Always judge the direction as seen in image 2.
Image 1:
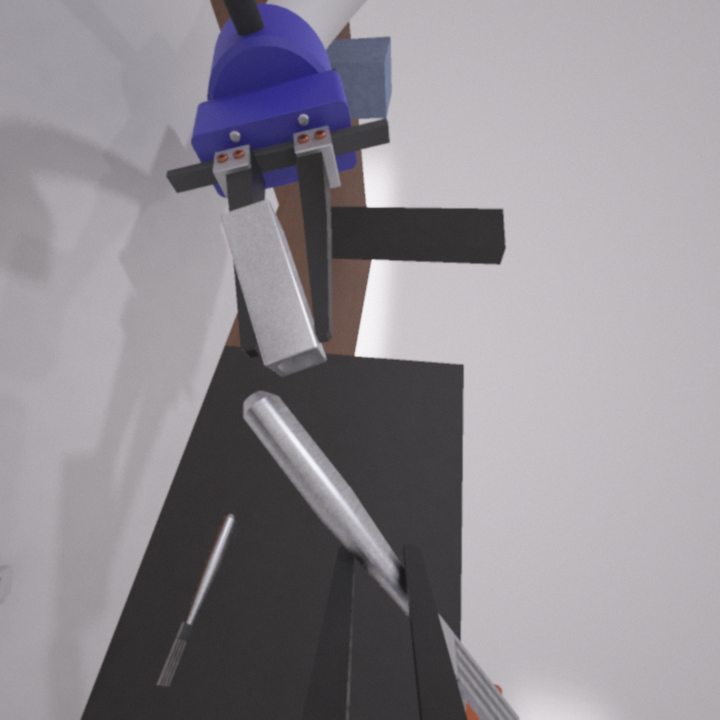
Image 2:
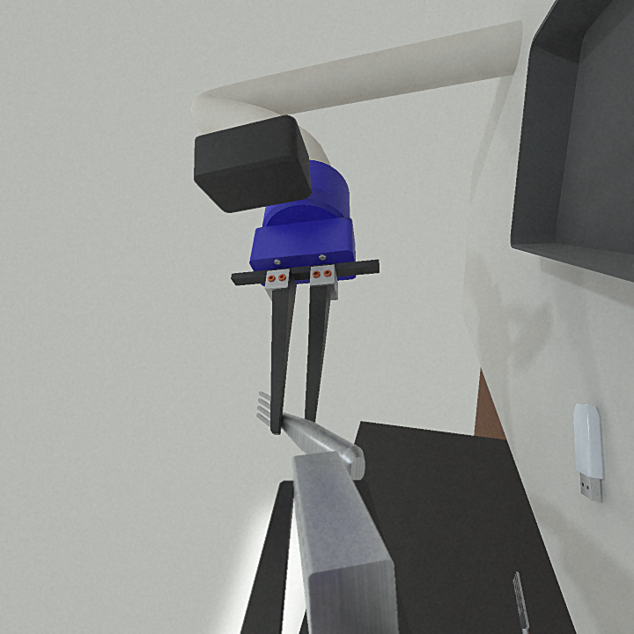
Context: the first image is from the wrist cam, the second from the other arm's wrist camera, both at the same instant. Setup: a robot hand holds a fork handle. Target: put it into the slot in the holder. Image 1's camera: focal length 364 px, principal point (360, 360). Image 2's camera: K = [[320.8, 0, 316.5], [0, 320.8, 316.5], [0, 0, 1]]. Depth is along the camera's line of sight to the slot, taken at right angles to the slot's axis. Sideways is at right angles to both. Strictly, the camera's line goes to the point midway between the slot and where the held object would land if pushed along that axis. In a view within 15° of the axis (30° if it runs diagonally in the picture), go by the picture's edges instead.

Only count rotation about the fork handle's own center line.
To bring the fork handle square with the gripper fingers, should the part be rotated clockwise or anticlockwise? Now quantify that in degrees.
Anticlockwise, 10.7°
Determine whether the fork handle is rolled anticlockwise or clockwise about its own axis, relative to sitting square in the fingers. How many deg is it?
Clockwise, 10.7°
